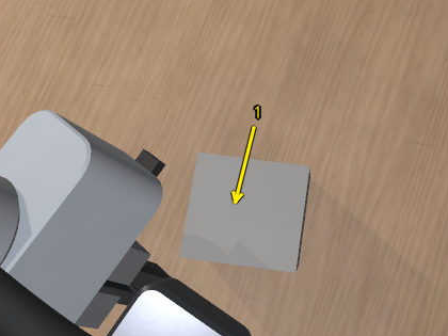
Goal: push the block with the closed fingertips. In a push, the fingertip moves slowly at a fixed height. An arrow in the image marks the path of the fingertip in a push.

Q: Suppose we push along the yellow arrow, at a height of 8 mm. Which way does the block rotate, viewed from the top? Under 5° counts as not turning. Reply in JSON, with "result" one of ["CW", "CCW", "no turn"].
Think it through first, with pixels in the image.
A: The push goes from [253, 127] to [235, 201].
In the image, it goes mostly down.
The center of mass is at [251, 213]. Projected to the push's height, it's at [255, 214].
The push's line passes left of the center of mass.
Pushing down, left of the center of mass, turns it counterclockwise.
Answer: {"result": "CCW"}
